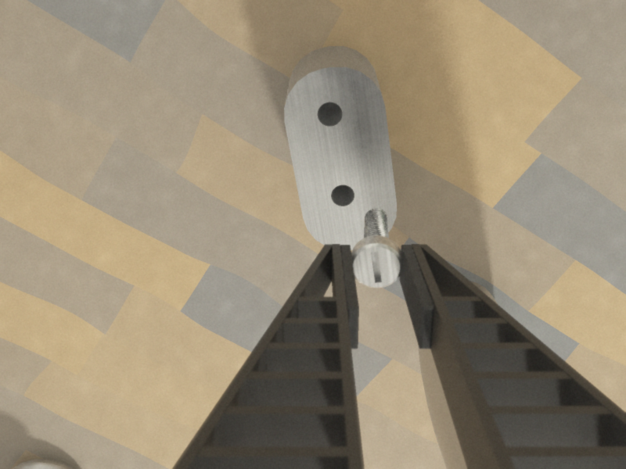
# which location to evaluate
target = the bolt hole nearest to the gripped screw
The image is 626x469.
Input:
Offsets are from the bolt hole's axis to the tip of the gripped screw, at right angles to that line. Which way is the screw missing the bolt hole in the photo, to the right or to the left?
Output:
It's missing it to the right.

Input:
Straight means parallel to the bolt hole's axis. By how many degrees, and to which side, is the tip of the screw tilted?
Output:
4° to the right

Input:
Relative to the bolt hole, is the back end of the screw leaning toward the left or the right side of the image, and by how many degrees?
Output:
Toward the left side, 4 degrees

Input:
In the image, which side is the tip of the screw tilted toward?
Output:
Right

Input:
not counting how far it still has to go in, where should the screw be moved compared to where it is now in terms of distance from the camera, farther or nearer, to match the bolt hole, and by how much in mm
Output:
farther, 1.7 mm

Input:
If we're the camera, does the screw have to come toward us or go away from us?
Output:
away from us

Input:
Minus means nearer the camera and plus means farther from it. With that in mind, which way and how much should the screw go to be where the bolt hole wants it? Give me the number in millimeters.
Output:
+1.7 mm
